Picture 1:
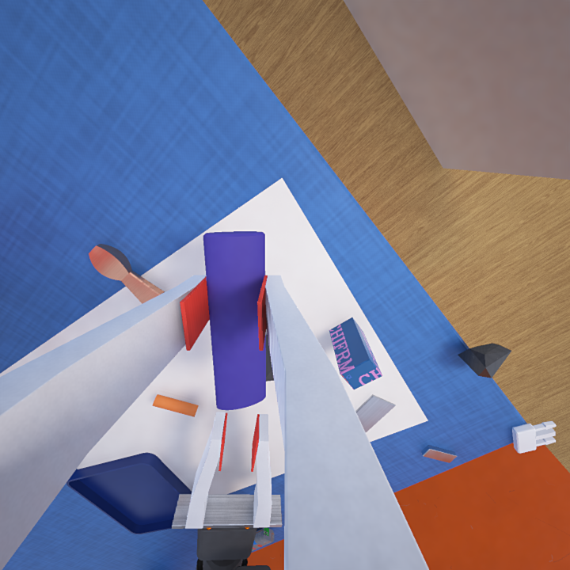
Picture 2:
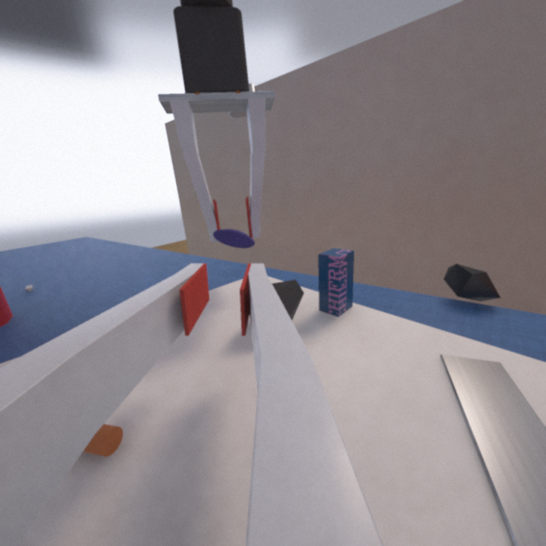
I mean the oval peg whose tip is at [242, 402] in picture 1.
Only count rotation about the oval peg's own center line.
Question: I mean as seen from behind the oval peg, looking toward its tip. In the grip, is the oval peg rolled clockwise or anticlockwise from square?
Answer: anticlockwise
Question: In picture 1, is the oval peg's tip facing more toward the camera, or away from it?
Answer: away
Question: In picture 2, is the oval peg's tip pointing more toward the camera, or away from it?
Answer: toward
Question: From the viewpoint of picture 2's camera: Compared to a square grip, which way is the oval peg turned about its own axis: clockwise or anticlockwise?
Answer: clockwise
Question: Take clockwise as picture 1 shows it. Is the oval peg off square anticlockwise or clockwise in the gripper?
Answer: anticlockwise
